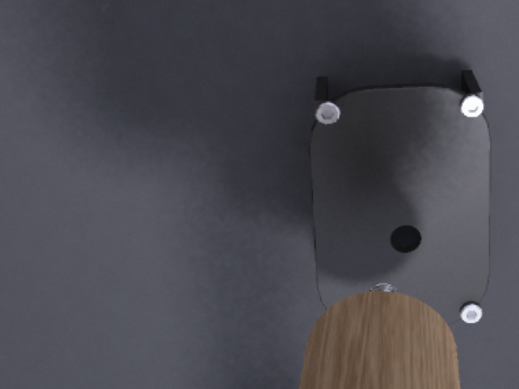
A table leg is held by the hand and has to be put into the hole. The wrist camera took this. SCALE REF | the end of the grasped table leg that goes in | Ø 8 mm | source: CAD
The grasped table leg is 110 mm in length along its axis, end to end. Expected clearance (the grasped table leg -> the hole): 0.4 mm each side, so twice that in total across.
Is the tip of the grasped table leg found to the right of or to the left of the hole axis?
left
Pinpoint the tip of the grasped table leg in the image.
(383, 295)
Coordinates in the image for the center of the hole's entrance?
(405, 239)
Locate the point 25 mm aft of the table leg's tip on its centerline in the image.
(380, 376)
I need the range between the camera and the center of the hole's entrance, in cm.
20.8 cm
